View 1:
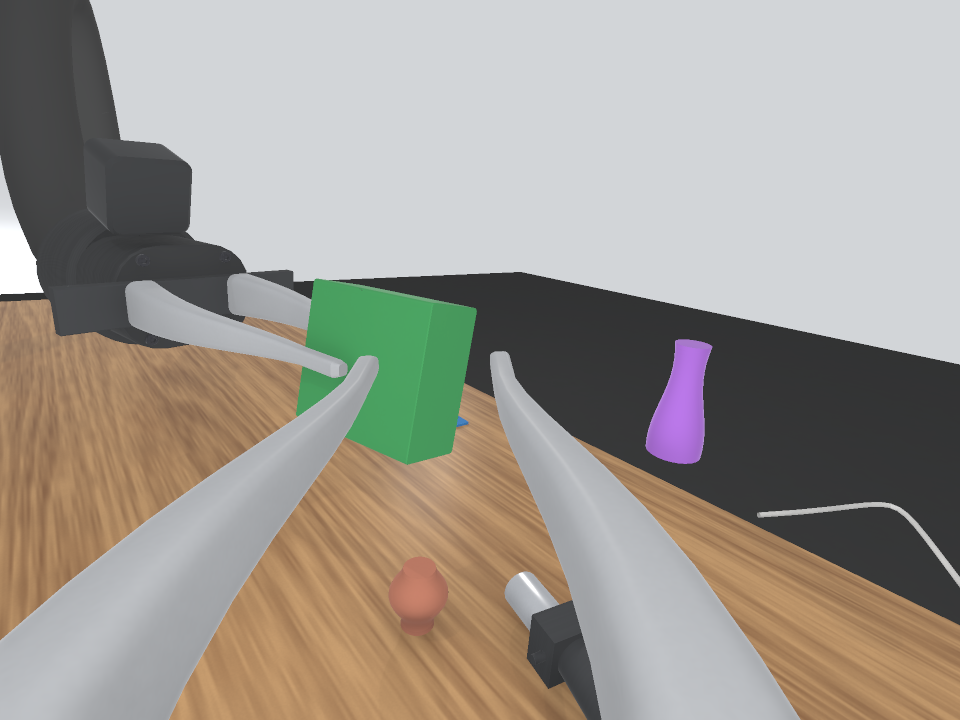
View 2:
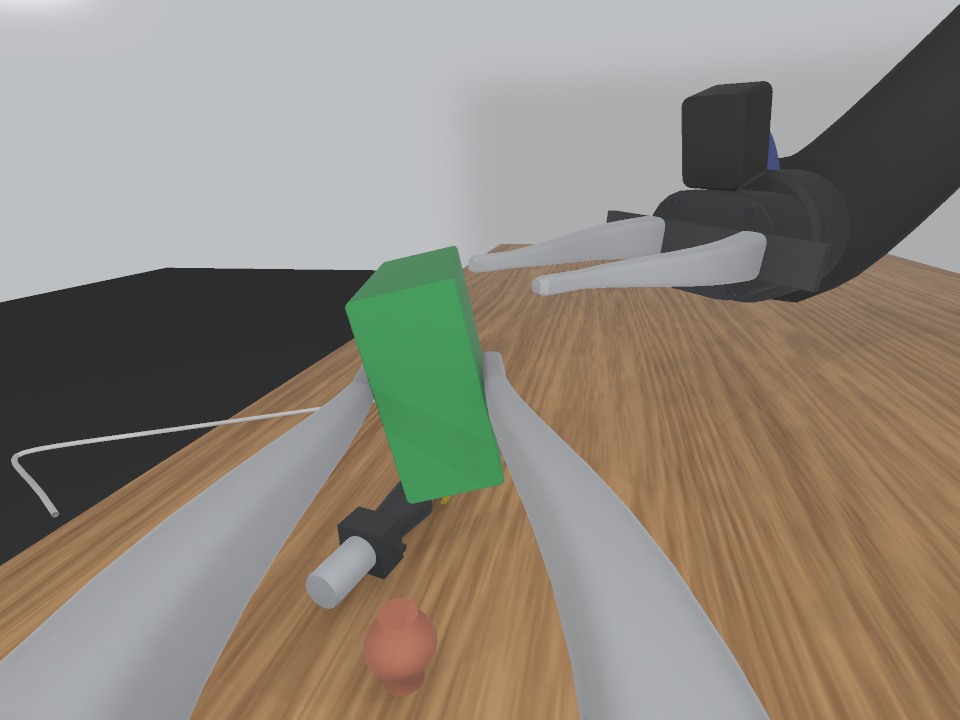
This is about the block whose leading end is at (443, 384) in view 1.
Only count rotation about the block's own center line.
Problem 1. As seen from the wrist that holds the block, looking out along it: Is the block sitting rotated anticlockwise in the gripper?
Yes

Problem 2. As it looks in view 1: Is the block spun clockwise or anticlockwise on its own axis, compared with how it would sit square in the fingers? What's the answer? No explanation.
Clockwise

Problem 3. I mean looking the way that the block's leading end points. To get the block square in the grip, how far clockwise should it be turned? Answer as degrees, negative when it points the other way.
11

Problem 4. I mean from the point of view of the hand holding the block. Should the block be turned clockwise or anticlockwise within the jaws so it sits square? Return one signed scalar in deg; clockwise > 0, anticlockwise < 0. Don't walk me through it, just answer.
11
